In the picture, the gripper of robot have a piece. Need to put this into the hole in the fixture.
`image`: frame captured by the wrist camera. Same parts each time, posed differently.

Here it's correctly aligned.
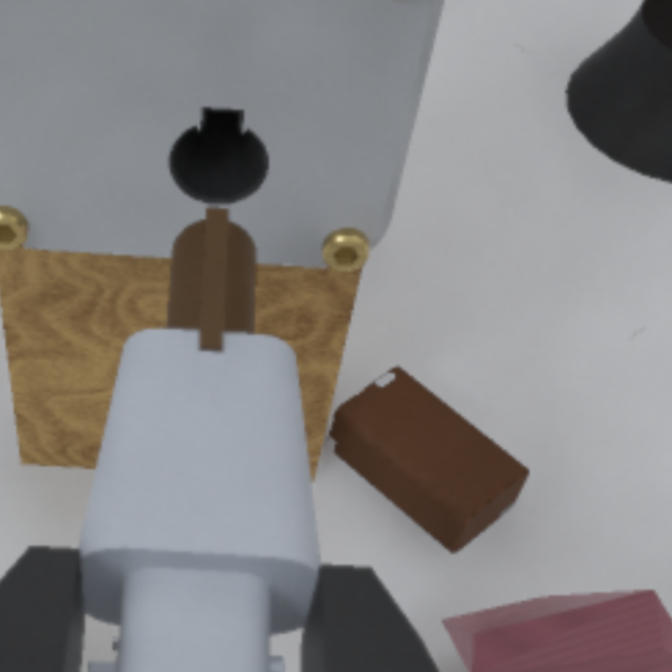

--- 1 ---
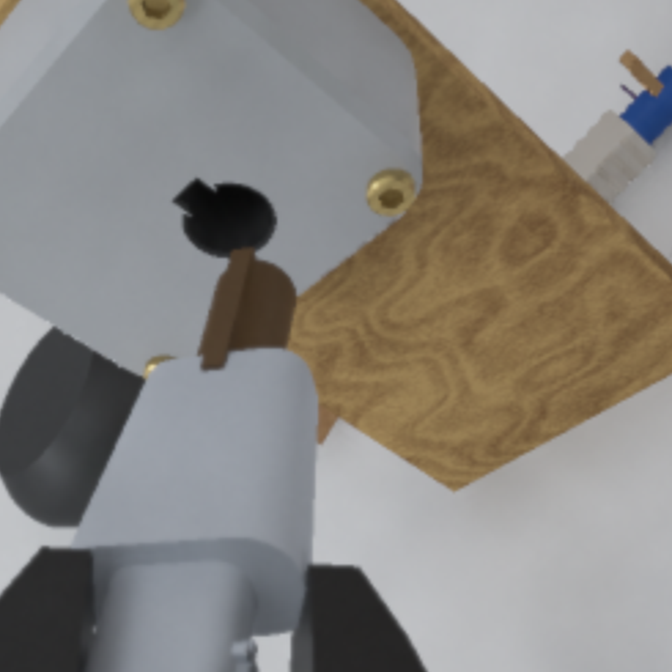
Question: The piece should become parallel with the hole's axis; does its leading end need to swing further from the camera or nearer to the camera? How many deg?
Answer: 7° nearer

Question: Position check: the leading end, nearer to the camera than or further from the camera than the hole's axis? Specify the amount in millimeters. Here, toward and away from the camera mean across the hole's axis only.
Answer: 4.0 mm nearer

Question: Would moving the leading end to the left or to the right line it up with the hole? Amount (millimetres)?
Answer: 3.8 mm left

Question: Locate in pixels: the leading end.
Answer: (256, 292)

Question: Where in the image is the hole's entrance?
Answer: (229, 221)

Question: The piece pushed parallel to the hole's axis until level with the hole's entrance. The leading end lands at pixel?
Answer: (259, 198)

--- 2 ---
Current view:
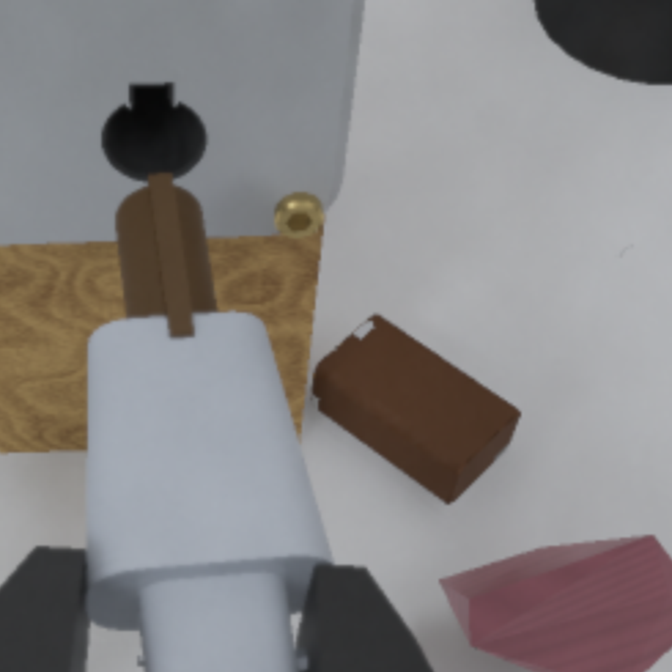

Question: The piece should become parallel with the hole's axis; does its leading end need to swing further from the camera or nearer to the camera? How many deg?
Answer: 4° further

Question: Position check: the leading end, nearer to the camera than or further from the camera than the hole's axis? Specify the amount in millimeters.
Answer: 0.1 mm nearer

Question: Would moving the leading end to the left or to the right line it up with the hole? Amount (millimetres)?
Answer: 0.3 mm left

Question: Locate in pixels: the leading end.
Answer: (158, 214)

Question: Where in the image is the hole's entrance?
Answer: (154, 141)

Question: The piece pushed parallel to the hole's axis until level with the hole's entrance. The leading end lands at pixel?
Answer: (156, 140)

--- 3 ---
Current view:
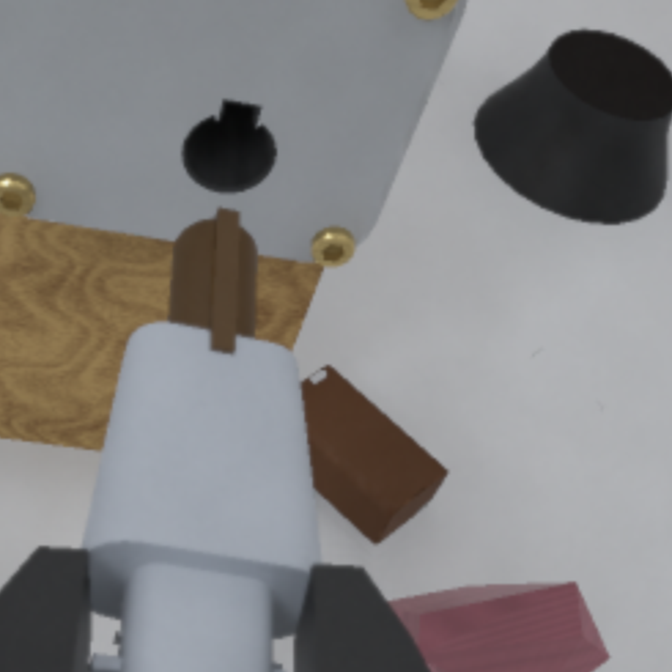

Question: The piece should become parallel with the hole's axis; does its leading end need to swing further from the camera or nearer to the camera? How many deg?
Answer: 0°

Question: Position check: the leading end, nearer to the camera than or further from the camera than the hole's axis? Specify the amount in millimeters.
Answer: 5.0 mm nearer

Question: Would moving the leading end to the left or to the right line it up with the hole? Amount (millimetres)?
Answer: 1.7 mm right

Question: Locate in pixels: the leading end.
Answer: (215, 250)

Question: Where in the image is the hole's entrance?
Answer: (229, 154)

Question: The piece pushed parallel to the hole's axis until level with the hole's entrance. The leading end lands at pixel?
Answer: (215, 121)

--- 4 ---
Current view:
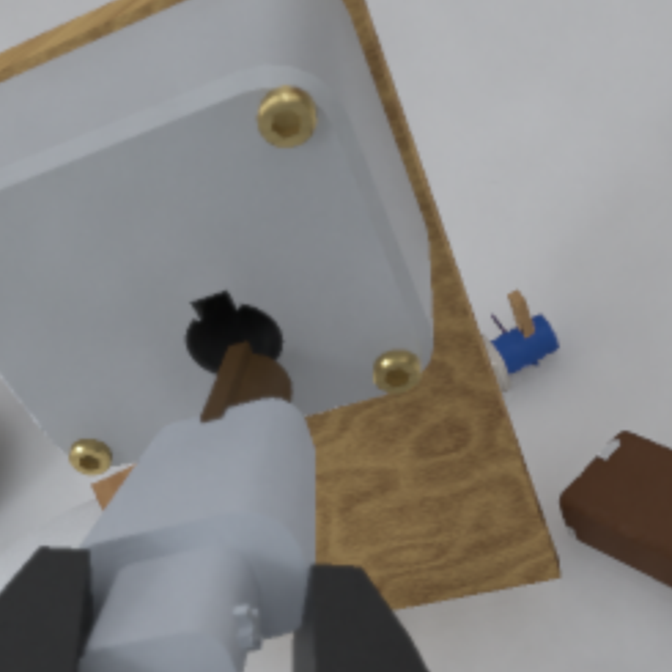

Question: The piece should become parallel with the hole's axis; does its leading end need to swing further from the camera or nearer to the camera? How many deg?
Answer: 19° nearer

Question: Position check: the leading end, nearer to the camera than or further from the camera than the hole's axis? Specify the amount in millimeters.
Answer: 5.7 mm further

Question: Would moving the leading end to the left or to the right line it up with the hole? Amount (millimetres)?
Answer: 3.2 mm left

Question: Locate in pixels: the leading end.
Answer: (255, 389)

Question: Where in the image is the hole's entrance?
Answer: (234, 341)

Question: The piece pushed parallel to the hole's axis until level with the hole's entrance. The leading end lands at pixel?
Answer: (255, 376)
